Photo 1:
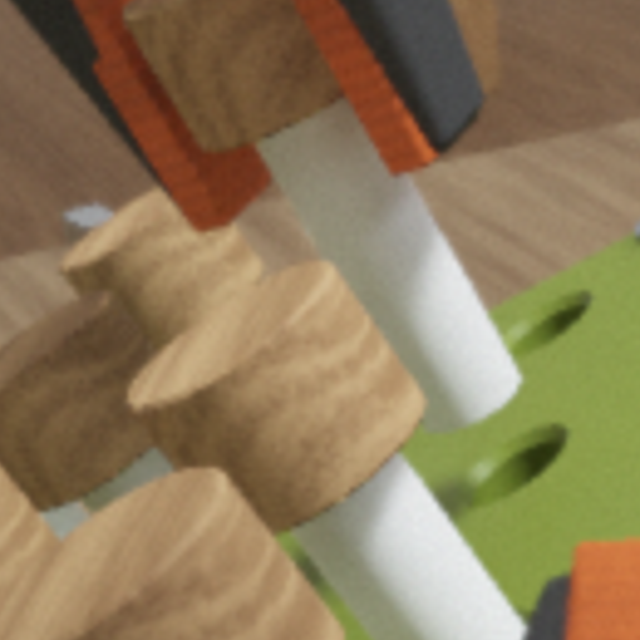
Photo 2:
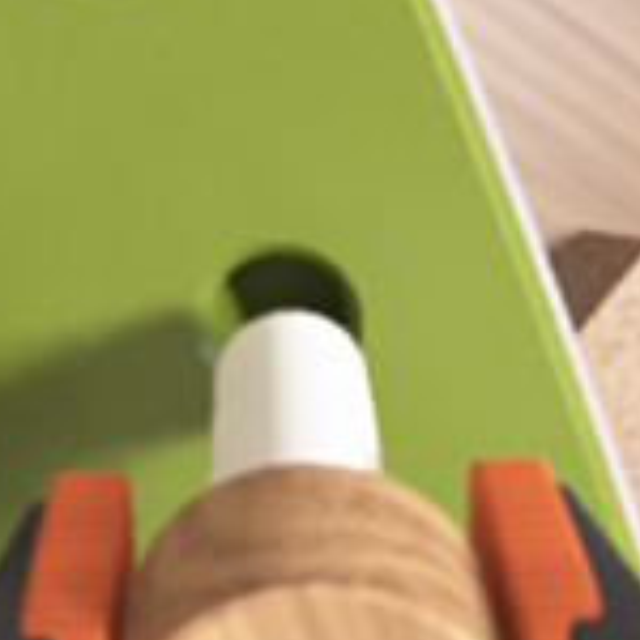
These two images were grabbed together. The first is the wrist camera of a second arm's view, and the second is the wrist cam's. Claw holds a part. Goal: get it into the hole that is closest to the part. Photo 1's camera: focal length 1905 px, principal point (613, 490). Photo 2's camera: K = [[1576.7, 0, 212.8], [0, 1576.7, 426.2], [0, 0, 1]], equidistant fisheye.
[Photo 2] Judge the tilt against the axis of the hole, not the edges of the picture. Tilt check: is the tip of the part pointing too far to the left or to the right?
left
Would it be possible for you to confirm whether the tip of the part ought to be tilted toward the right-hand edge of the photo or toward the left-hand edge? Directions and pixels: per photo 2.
It ought to be tilted toward the right-hand edge.
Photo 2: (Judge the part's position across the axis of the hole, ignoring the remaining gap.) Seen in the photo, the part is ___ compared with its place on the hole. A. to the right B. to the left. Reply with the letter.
A
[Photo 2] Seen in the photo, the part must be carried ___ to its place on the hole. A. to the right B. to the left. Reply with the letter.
B
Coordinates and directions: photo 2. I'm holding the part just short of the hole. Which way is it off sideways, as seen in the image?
Right.
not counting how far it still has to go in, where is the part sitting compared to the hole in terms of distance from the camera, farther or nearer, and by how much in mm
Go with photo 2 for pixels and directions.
farther, 1.2 mm
